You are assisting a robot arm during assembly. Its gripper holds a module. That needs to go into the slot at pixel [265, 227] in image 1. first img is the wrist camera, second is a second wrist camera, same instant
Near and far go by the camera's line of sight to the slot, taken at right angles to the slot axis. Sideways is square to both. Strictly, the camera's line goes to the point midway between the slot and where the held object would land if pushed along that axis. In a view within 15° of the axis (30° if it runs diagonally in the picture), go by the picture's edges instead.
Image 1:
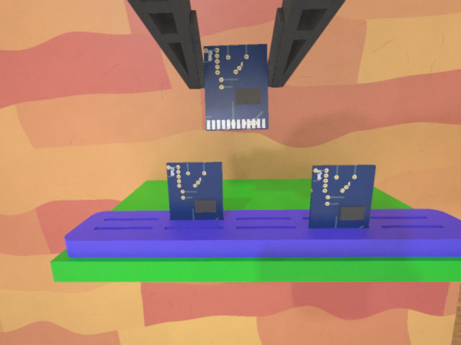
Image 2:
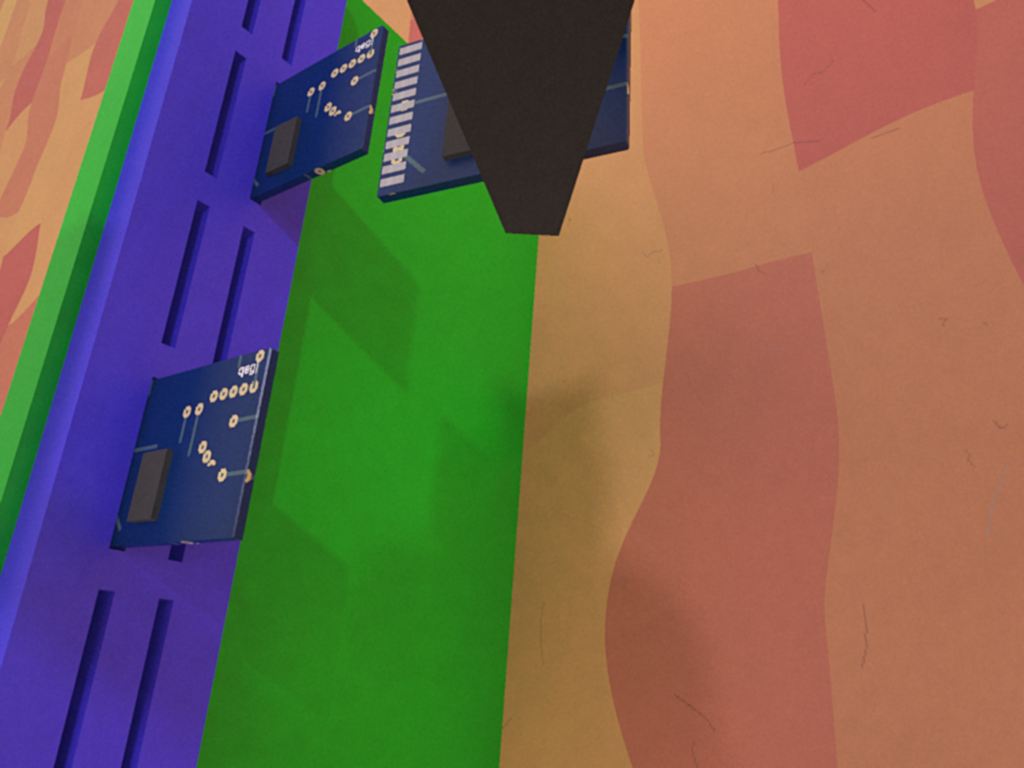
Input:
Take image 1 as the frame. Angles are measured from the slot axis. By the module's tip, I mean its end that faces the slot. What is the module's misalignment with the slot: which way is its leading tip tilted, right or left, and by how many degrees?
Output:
Right, 2 degrees
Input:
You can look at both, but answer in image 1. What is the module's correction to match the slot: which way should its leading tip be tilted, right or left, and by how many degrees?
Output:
Left, 2 degrees
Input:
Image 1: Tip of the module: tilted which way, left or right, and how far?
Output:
2° to the right
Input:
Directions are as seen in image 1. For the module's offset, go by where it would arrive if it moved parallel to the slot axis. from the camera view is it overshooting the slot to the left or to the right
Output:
to the left
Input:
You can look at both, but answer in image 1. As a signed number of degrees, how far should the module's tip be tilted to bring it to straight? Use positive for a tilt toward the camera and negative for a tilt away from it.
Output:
-12°
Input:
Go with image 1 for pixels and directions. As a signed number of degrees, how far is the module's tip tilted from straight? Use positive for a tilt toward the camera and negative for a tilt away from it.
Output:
+12°
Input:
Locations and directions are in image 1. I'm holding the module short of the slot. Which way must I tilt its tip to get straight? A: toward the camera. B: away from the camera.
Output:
B
